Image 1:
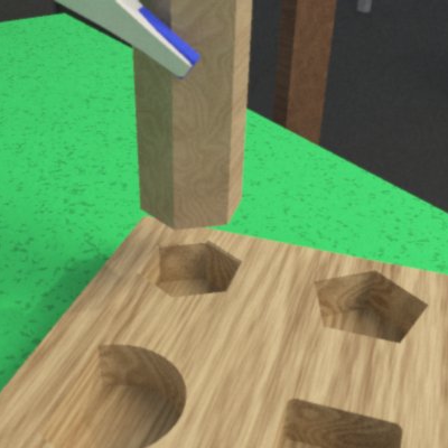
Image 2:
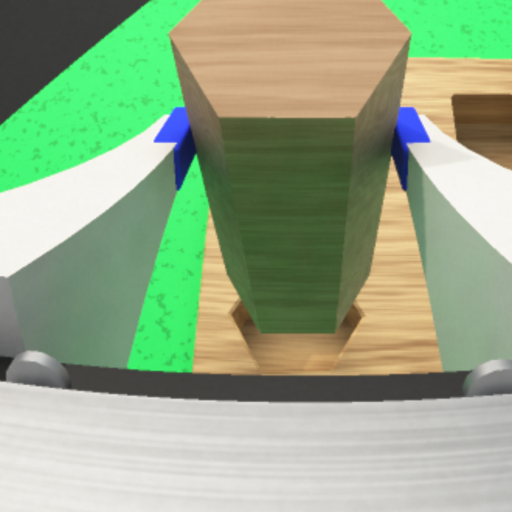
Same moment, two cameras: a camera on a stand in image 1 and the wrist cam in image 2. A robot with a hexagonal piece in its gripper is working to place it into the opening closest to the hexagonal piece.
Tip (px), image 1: [191, 204]
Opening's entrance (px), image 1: [190, 266]
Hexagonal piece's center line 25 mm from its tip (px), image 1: [191, 145]
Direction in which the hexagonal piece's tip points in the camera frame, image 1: [-0.04, 0.81, 0.58]
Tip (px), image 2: [298, 275]
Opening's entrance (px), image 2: [296, 315]
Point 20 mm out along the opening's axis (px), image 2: [295, 292]
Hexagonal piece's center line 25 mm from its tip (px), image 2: [296, 235]
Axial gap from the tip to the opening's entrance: 30.8 mm
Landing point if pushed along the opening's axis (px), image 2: [299, 313]
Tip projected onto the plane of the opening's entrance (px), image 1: [191, 268]

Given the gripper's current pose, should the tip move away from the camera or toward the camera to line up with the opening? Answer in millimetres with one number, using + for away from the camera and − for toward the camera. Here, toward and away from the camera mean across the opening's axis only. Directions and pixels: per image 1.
1.2

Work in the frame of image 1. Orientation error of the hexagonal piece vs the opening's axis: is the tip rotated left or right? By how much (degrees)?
0 degrees

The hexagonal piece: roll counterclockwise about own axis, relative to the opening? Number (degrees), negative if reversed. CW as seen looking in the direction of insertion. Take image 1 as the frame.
1
